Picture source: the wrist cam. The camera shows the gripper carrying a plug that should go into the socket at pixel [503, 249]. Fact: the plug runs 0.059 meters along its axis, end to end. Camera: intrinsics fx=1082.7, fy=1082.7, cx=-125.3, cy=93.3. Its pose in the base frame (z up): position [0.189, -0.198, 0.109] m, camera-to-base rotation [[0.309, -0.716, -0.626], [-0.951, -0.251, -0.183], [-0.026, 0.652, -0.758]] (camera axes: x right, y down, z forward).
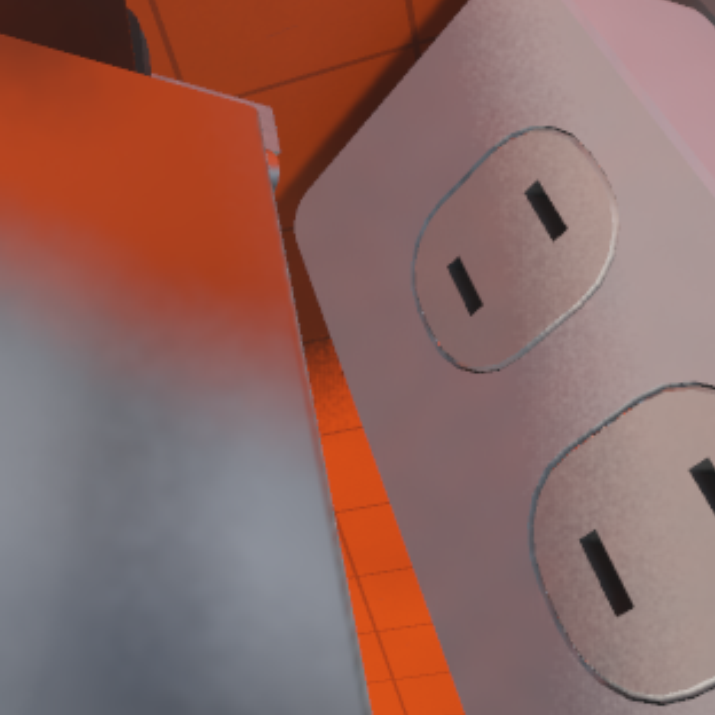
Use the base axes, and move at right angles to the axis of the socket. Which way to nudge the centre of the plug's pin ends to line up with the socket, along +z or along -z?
+z
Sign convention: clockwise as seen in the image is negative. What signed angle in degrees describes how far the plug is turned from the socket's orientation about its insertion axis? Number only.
-10
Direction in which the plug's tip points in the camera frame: [0.95, 0.25, 0.19]
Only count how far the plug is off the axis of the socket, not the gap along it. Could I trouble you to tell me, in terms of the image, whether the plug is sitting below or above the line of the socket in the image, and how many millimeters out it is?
Above, 2 mm
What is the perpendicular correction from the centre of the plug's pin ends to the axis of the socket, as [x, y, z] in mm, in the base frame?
[8.3, 0.0, 13.0]
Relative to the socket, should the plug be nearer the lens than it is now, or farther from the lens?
Nearer
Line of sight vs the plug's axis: 60°
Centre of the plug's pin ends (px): (242, 164)
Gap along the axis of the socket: 23 mm
